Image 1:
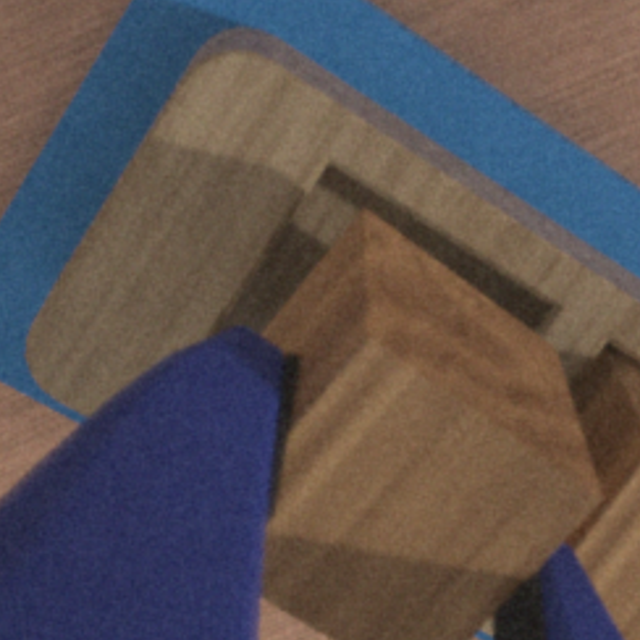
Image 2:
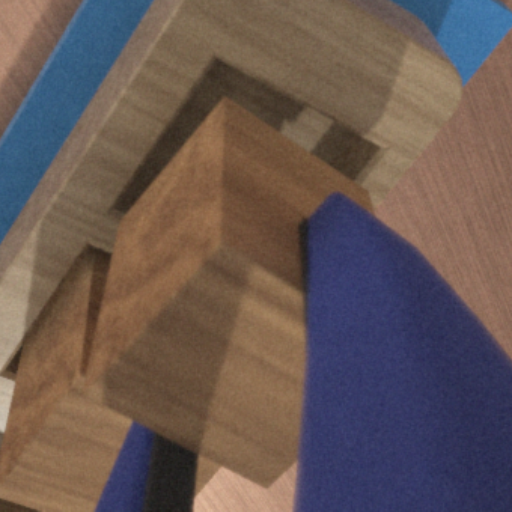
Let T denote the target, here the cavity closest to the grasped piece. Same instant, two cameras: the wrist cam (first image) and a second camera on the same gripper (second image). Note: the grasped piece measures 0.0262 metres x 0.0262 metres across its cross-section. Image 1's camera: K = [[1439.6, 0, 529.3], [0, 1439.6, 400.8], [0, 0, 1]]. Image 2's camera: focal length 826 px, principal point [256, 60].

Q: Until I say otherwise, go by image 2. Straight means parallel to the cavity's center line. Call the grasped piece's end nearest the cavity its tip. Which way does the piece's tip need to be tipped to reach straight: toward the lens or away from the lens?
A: Toward the lens, by 2°.
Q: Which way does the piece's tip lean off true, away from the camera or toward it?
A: Away
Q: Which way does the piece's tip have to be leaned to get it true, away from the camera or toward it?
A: Toward
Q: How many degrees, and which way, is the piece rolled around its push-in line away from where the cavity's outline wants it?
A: 4° clockwise.
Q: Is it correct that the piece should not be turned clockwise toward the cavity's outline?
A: Yes
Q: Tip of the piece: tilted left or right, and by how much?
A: Right by 4°
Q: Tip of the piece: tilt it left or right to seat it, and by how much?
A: Left by 4°
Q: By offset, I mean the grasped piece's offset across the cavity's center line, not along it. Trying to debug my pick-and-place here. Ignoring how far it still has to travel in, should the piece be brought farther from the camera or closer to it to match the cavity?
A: Closer
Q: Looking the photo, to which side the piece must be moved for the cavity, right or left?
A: Right
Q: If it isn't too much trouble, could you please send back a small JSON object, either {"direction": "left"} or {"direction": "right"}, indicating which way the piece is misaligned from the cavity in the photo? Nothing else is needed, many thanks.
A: {"direction": "left"}
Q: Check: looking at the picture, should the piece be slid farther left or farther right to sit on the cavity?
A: Farther right
